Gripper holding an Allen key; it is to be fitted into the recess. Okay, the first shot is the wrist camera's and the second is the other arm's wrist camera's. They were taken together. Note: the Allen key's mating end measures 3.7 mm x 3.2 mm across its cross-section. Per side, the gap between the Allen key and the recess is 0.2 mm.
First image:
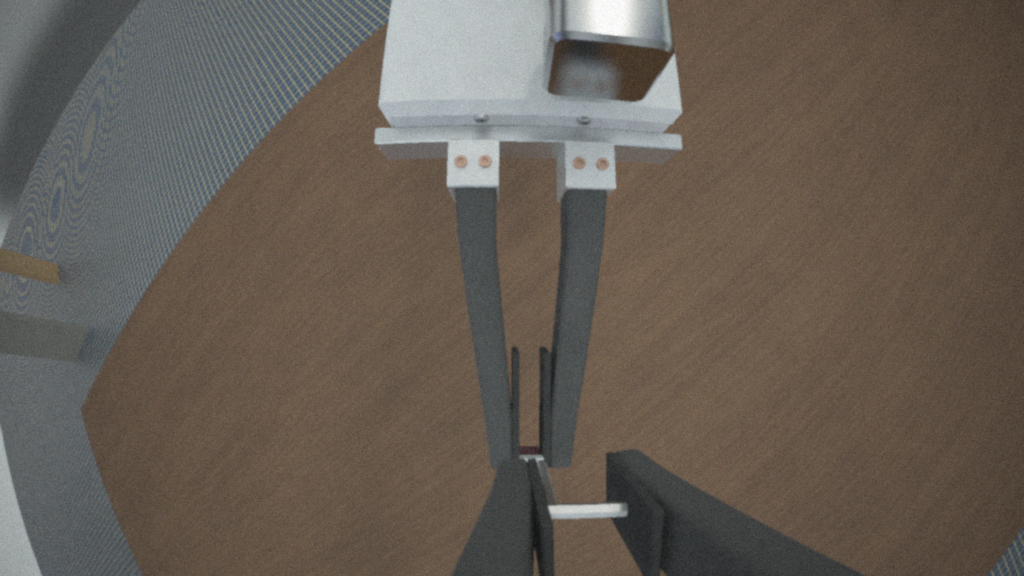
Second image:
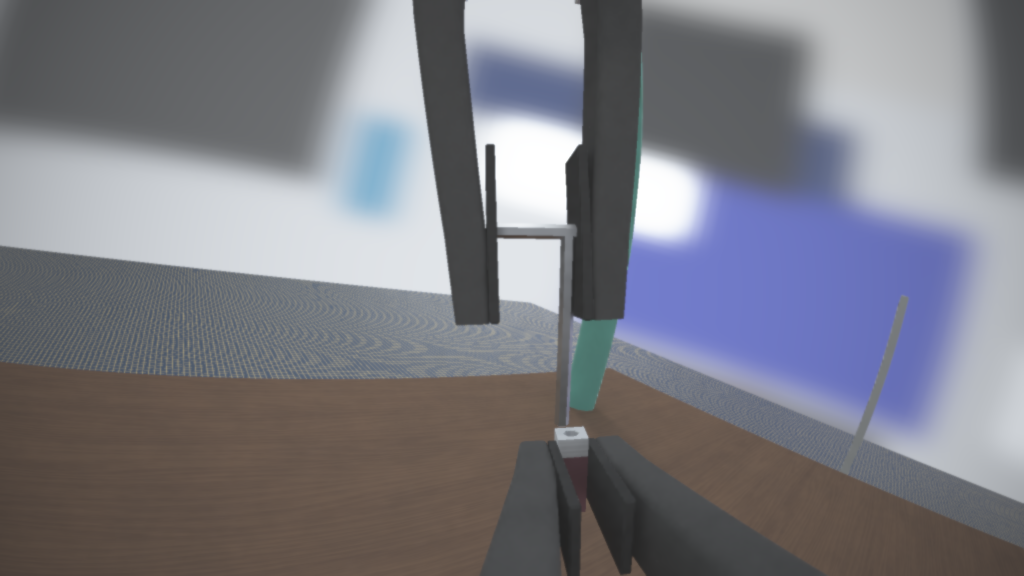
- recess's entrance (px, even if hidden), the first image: (531, 468)
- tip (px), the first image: (541, 464)
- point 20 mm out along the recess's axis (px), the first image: (536, 483)
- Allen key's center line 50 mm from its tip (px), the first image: (552, 512)
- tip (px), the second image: (561, 424)
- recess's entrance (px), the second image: (571, 433)
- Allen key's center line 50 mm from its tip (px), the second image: (568, 228)
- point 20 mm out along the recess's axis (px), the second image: (571, 362)
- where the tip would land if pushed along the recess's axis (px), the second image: (561, 437)
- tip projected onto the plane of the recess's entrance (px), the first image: (540, 462)
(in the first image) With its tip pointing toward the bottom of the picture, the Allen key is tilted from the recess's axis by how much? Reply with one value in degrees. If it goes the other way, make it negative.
-0.1
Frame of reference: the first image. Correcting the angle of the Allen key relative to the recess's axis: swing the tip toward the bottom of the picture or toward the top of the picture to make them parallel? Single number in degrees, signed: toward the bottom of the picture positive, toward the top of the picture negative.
0.1
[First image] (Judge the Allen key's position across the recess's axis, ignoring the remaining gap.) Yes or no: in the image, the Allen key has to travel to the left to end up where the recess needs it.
Yes
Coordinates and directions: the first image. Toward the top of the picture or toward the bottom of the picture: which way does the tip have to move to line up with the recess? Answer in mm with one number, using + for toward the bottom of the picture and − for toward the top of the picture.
2
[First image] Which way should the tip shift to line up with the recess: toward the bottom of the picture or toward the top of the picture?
down
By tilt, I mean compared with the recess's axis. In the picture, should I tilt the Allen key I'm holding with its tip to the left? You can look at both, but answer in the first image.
Yes
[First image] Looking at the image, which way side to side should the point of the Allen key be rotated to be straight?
Left
